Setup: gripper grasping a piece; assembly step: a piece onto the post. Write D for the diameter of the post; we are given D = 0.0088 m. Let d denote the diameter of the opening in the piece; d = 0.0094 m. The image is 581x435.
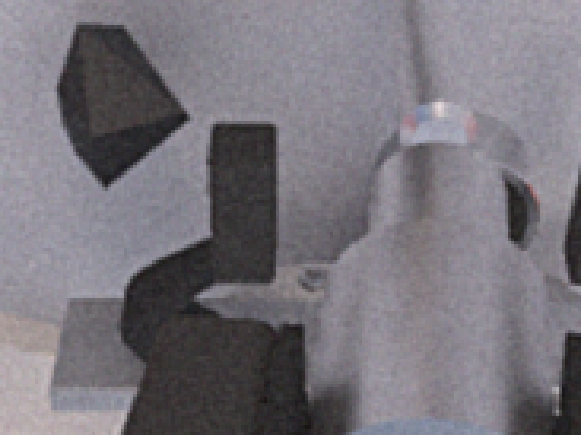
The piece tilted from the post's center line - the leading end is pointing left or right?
Right

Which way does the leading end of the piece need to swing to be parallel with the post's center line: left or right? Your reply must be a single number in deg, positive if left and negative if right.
6

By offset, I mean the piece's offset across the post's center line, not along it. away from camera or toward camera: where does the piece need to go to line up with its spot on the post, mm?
away from camera, 4.9 mm

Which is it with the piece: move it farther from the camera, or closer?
Move it farther from the camera, 4.9 mm.
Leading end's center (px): (439, 192)
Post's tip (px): (439, 140)
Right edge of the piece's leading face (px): (505, 187)
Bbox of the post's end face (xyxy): [412, 118, 466, 161]
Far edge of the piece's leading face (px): (446, 242)
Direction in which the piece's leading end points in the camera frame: [0.02, -0.51, 0.86]
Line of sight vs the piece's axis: 40°
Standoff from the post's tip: 14.2 mm
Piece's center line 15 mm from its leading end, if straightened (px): (455, 304)
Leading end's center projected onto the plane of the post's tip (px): (426, 105)
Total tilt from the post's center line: 7°
